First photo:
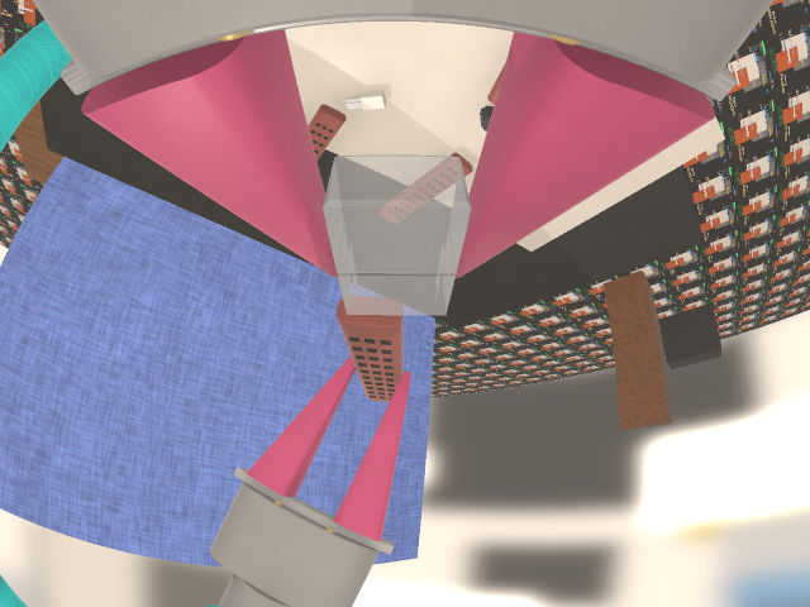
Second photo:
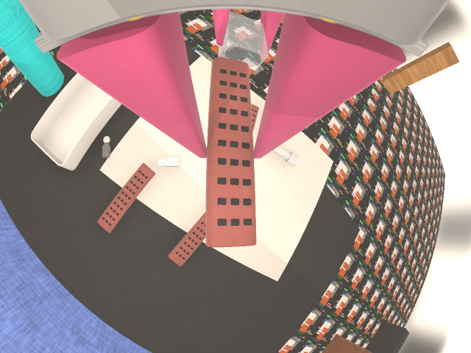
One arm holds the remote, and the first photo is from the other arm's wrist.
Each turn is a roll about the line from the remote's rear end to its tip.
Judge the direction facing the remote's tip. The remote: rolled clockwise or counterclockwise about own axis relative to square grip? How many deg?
17° counterclockwise
